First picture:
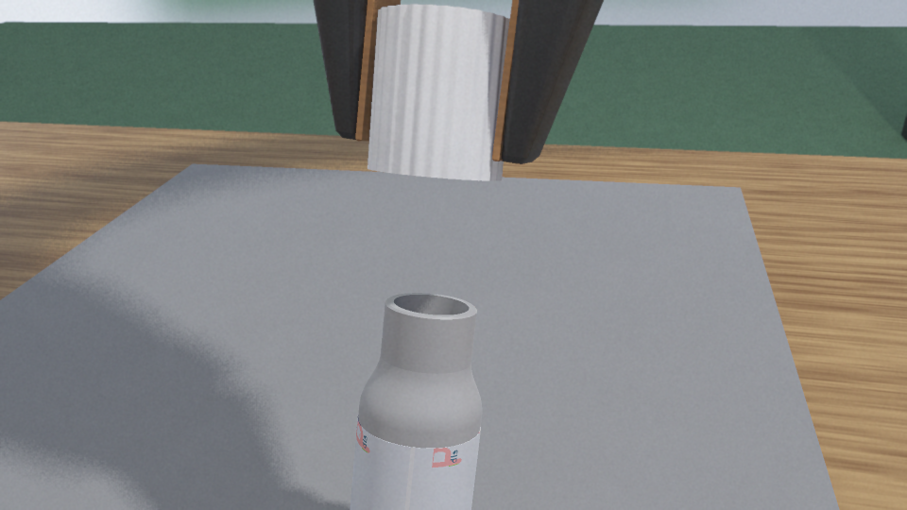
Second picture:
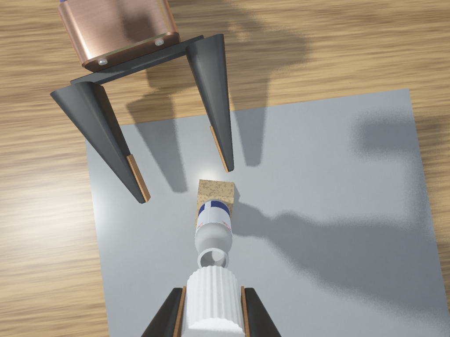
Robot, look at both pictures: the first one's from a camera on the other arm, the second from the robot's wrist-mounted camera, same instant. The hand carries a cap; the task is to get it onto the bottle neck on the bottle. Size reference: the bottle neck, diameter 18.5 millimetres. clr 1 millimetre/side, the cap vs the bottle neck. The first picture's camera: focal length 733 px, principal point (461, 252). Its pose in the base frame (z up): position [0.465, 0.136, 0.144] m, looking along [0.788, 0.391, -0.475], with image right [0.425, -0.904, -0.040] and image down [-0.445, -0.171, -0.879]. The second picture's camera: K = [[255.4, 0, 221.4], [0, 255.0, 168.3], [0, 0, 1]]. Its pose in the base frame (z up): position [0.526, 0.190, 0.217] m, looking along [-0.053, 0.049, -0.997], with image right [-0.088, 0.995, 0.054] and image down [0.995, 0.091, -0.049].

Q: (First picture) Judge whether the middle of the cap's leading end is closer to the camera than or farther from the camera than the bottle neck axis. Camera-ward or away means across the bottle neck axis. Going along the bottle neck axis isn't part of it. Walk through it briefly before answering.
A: The first picture: leading end at (434, 174), bottle neck at (431, 304)
The second picture: leading end at (212, 287), bottle neck at (213, 261)
Let g be the gap along the axis, d the offset away from the first picture's camera, and s the offset to the right in the first picture
s ≈ -1.8 mm
In the first picture it looks 24.1 mm out along the axis: 0.97 g + 0.26 d = 24.1
In the second picture it looks 11.3 mm out along the axis: 0.6 g + 0.75 d + 0.29 s = 11.3
Solving: g = 26.2 mm, d = -5.2 mm
=> closer

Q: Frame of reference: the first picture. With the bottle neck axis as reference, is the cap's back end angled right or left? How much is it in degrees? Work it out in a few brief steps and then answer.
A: Leading end at (434, 174)
20 mm back along its center line: (443, 64)
If it were straight, that would be at (445, 64)
The difference has a component of 2.0 px left
At about 5.5 px/mm, that's 2.0 / 5.5 = 0.4 mm
Its back end leans asin(0.4 / 20) = 1° that way, so its leading end points right
=> 1° left

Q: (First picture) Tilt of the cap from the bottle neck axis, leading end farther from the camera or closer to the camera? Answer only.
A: closer
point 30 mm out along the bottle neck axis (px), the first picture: (446, 154)
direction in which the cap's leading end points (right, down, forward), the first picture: [-0.09, 0.99, 0.15]
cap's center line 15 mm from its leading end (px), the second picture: (212, 313)
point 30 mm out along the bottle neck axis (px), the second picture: (212, 302)
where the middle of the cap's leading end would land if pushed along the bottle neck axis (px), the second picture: (213, 253)
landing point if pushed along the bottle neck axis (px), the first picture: (421, 310)
